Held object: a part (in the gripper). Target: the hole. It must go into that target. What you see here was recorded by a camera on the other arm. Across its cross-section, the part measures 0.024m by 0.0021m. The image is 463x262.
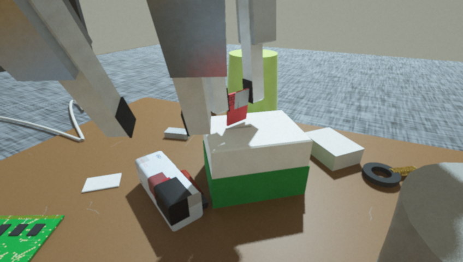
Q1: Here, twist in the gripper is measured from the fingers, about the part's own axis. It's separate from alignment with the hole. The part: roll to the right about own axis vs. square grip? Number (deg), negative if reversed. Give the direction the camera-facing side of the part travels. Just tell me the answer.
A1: 7
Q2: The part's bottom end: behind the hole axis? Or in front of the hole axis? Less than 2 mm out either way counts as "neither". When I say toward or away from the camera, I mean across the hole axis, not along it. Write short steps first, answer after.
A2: Leading end at (236, 122), hole at (238, 127)
Gap along the axis ≈ 2.4 mm
Pushed straight in, it lands at (236, 124)
Its miss has a component of 3.3 px away from the viewer
Scale that way ≈ 0.47 px/mm
Offset = 3.3 / 0.47 = 7.0 mm
Final answer: behind
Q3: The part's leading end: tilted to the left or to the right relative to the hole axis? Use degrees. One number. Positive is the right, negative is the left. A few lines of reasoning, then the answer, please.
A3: Leading end at (236, 122)
30 mm back along its center line: (238, 93)
If it were straight, that would be at (236, 92)
The difference has a component of 2.0 px to the right
At about 1.12 px/mm, that's 2.0 / 1.12 = 1.8 mm
Its top leans asin(1.8 / 30) = 3° that way, so its leading end points to the left
Final answer: -3
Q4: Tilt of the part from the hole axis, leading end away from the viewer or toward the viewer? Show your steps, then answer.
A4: If it were straight, the part would be seen about 64° from end-on
It's seen about 58° from end-on
Its top leans 64 - 58 = 6° toward the viewer, so its leading end points away from the viewer
Final answer: away
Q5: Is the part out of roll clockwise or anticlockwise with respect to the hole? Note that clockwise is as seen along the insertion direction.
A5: anticlockwise
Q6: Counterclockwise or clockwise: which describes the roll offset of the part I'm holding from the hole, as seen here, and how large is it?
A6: Counterclockwise, 28°.
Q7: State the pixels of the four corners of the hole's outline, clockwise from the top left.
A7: (225, 128), (250, 125), (251, 127), (225, 129)
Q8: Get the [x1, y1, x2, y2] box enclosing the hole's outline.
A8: [225, 125, 251, 129]
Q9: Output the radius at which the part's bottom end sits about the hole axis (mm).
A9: 7.2
